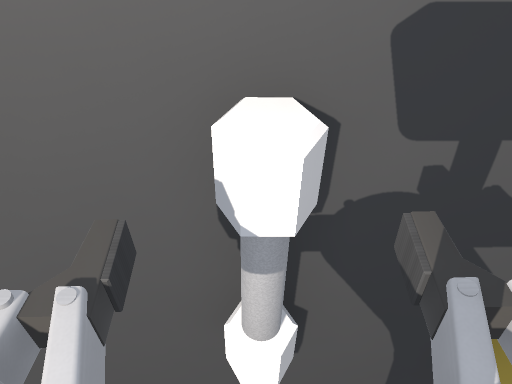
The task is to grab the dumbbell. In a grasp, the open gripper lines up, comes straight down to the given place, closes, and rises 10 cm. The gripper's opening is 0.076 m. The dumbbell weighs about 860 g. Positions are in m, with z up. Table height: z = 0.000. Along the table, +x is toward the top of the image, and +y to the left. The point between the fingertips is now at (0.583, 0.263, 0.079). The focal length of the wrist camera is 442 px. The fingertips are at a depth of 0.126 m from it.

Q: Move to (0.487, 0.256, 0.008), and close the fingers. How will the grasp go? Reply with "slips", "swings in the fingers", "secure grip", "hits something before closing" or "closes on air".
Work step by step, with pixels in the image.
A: Open fingertips: (203, 254) and (341, 250)
Their height above the table: 0.008 m
Way in: clear.
The fingers overlap it by 0.024 m from their tips.
Width at the pads: 0.024 m
Once gripped, the pads press on it head-on.
Weight: about 860 g
Center of mass: (263, 273), 0.003 m horizontally from the middle of where it's gripped
The pads can hold that.
Answer: secure grip

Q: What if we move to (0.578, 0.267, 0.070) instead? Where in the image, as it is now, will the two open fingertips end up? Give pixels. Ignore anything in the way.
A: (127, 226) and (375, 220)

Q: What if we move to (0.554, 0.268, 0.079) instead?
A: (134, 294) and (363, 289)

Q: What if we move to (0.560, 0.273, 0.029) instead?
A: (143, 180) and (331, 175)
